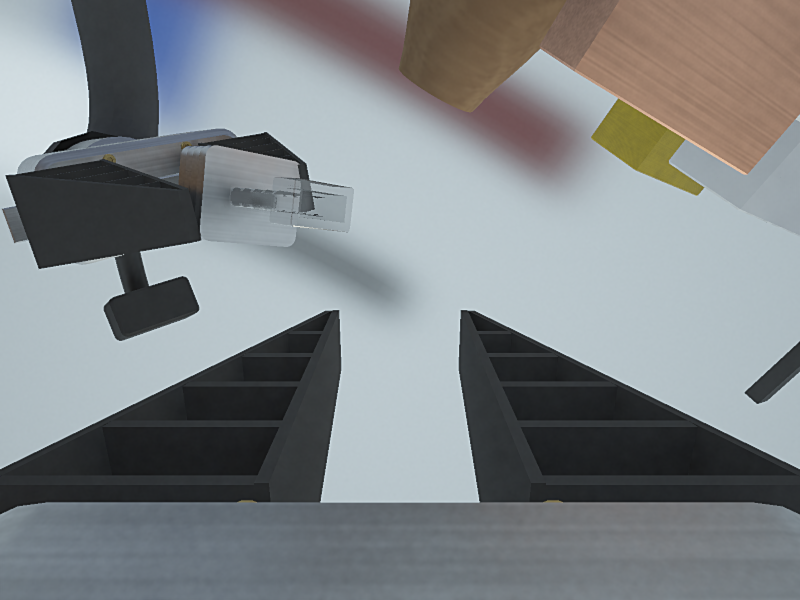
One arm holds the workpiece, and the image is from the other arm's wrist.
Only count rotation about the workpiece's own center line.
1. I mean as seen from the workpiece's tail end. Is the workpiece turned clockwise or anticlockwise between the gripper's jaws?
anticlockwise
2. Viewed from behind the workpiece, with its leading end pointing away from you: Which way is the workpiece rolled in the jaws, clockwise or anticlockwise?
anticlockwise
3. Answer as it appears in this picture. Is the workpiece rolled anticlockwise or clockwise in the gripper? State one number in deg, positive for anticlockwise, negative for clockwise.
-19
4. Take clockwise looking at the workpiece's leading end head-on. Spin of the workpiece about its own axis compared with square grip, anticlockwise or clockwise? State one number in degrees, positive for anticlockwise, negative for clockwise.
-19
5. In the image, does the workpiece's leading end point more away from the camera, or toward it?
toward
